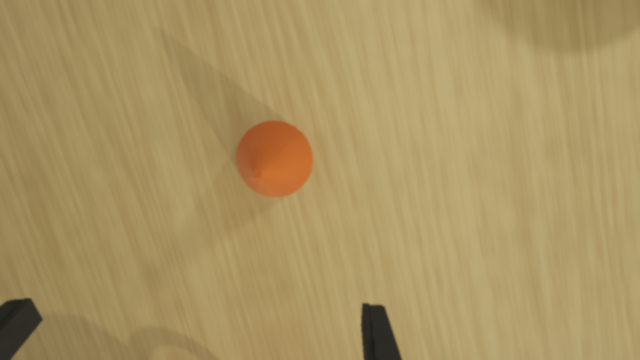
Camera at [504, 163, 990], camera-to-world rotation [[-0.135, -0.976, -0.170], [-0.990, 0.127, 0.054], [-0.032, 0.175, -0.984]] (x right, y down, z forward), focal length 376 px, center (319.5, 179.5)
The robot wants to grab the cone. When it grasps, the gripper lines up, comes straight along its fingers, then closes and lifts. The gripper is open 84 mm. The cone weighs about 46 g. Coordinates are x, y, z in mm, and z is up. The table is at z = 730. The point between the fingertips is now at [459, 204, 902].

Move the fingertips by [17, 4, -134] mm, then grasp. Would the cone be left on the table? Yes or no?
No

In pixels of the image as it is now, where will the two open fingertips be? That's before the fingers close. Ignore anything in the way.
[195, 170] and [334, 170]

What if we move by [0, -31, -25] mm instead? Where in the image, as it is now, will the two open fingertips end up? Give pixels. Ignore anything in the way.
[187, 258] and [452, 261]

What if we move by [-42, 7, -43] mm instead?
[133, 350] and [346, 354]

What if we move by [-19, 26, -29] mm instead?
[44, 324] and [285, 329]

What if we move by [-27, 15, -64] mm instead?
[134, 294] and [324, 296]
